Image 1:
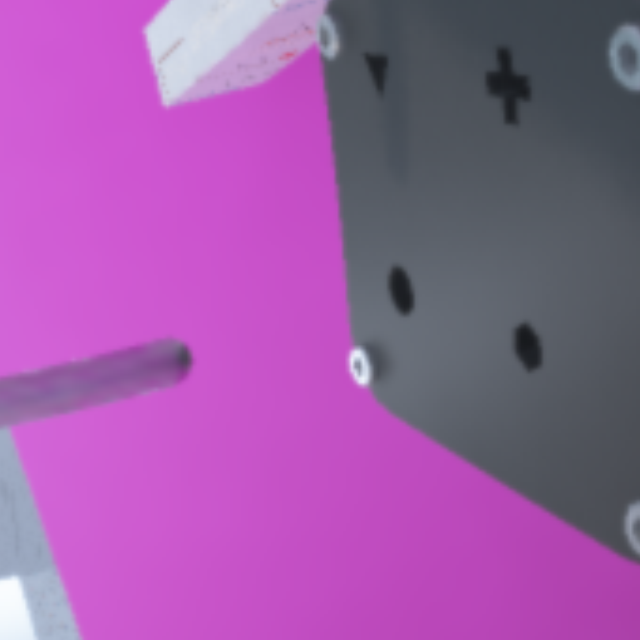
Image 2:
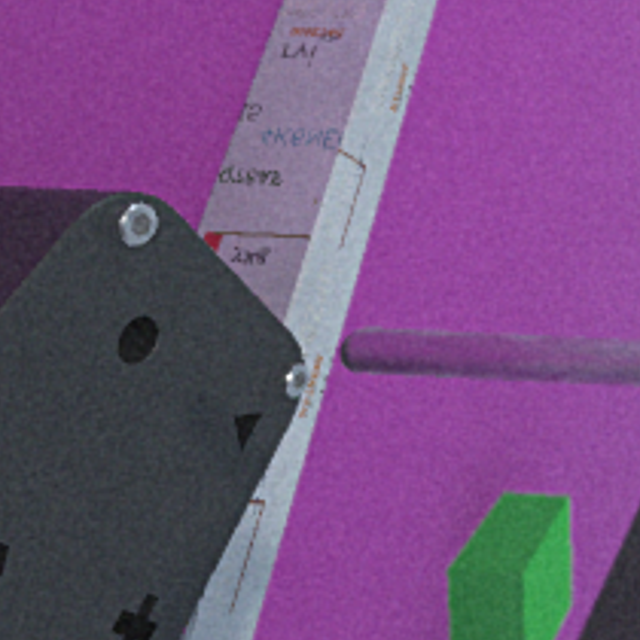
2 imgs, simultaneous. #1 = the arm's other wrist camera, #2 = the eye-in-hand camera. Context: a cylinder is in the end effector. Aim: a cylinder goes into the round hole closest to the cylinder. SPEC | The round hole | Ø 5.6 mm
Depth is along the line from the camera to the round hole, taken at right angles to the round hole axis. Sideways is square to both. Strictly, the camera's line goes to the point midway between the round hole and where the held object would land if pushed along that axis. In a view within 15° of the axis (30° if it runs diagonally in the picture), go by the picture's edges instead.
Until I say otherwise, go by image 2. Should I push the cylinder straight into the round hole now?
Yes. It's lined up and straight, so guide it straight in.
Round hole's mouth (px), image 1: [400, 290]
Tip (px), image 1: [191, 356]
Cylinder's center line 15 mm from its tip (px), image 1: [51, 391]
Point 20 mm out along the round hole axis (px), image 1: [234, 344]
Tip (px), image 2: [343, 349]
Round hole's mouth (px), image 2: [139, 339]
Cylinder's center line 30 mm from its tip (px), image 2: [592, 360]
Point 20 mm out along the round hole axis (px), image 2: [304, 347]
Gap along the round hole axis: 25 mm
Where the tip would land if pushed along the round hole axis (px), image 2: [139, 339]
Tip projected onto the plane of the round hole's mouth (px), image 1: [400, 290]
